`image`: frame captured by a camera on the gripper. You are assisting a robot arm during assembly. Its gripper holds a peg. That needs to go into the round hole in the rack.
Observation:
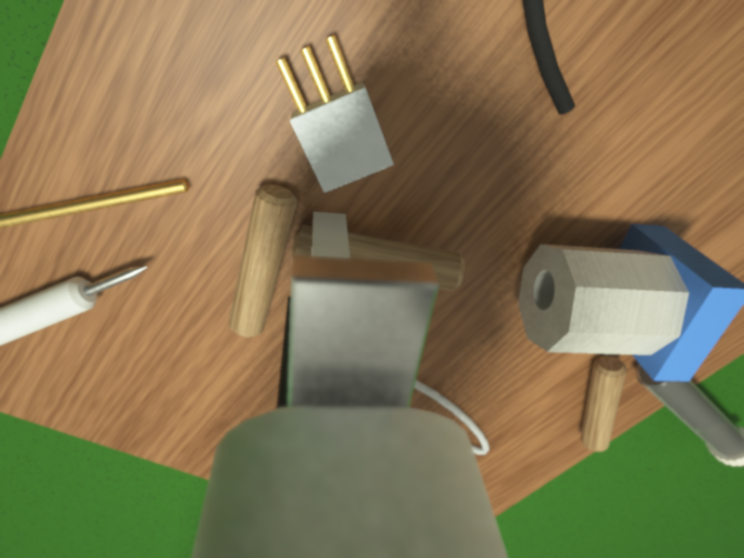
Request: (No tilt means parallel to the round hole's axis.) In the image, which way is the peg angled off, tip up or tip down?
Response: Tip down

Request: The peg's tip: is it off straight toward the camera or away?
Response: Toward, by 7°.

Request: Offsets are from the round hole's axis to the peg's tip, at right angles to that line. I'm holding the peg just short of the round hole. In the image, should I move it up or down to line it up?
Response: down

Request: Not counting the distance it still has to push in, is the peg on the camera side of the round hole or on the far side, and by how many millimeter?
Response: On the far side, 4 mm.

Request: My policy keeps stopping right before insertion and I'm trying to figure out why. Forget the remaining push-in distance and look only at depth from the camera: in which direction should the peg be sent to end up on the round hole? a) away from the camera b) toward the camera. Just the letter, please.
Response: b

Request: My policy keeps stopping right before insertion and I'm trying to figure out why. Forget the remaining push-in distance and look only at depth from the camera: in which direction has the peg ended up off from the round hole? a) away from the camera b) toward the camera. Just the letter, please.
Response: a
